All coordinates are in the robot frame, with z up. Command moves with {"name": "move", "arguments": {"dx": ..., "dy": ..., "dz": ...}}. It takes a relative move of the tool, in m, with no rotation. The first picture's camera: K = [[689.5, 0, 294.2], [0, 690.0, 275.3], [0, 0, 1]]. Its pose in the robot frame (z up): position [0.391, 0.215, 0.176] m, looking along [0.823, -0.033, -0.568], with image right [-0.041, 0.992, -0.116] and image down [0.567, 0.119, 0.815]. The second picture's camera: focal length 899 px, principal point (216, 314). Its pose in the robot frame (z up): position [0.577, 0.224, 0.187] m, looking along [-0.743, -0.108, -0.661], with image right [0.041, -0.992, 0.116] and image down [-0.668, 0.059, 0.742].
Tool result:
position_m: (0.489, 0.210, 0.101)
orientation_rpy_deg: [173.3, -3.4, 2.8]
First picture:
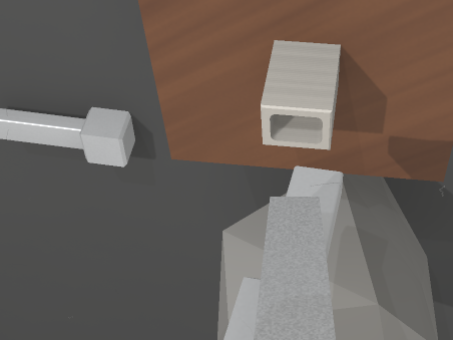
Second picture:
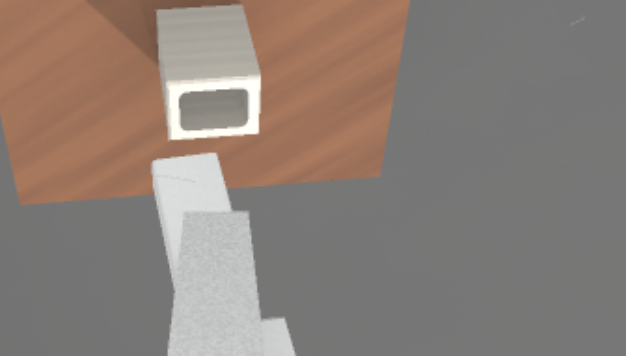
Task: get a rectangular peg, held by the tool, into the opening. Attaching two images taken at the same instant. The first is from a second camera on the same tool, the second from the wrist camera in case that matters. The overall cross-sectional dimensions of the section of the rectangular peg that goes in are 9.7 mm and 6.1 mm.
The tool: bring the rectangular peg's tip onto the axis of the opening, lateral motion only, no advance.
{"name": "move", "arguments": {"dx": 0.001, "dy": -0.006, "dz": 0.000}}
